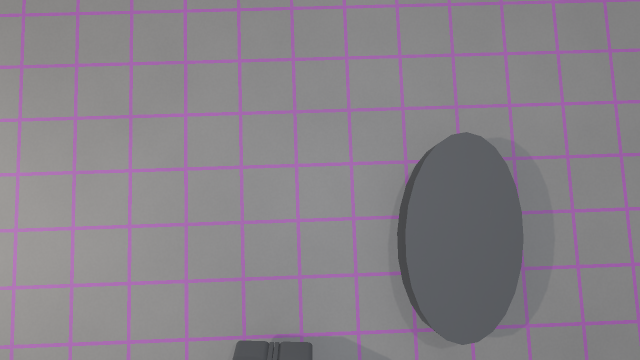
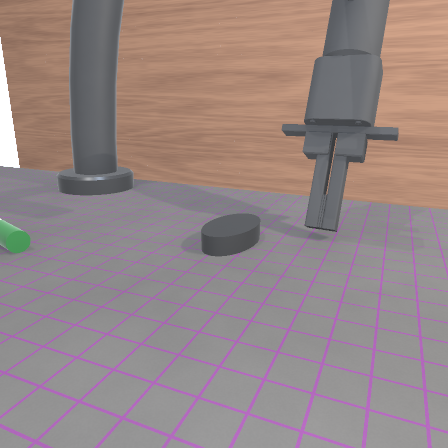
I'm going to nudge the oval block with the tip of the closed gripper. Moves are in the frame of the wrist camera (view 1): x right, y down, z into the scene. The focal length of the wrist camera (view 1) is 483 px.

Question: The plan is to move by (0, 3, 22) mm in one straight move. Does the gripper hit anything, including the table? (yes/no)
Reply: yes

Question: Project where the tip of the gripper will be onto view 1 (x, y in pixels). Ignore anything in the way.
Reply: (279, 344)

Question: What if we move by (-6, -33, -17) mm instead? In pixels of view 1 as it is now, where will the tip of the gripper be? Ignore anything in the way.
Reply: (248, 264)

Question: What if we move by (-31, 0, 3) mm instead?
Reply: (176, 356)

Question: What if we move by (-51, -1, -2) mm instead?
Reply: (105, 359)

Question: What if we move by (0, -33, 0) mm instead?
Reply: (274, 253)
